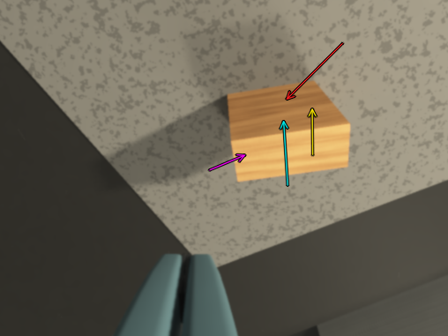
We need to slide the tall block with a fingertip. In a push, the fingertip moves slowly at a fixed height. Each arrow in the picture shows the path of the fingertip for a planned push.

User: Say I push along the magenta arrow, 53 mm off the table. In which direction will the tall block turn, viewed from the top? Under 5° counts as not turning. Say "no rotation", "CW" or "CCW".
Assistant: no rotation

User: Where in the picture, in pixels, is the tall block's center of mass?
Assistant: (279, 125)

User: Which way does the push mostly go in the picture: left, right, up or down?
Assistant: right
